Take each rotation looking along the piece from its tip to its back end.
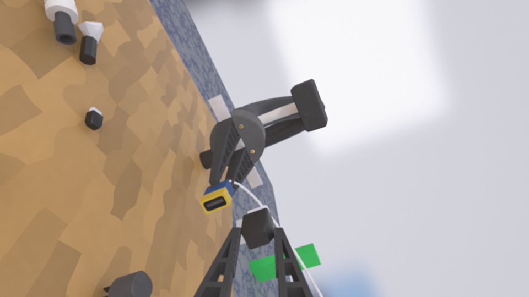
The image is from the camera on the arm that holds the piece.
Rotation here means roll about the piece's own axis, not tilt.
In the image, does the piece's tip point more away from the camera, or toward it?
Away

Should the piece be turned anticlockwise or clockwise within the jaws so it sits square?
Anticlockwise

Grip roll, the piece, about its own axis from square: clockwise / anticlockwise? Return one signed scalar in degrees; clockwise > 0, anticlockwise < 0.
21
